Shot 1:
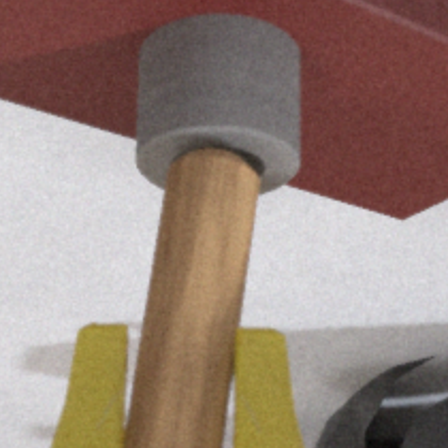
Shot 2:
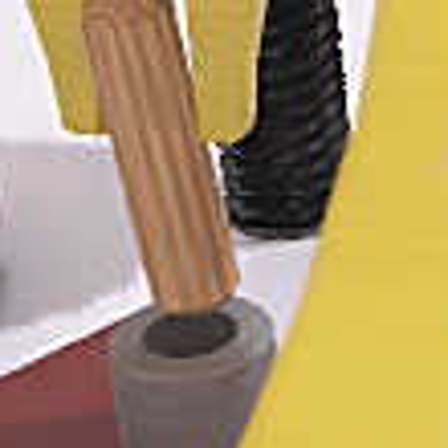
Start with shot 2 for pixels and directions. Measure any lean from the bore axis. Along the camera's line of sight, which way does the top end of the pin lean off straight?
Away from the camera
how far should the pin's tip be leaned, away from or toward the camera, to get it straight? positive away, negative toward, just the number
+4°
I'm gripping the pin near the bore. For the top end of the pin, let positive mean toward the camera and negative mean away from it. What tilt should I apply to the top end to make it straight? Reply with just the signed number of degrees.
4
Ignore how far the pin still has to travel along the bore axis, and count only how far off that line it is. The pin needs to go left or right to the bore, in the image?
Left
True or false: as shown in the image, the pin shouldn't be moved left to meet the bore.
False
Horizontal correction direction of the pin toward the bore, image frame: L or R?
L
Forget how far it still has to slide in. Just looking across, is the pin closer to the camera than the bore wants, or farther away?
farther away
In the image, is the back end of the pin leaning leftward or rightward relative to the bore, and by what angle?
Leftward, 6°
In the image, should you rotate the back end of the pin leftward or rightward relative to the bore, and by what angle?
Rightward, 6°
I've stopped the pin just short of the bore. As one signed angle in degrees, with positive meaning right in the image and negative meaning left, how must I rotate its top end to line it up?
6°
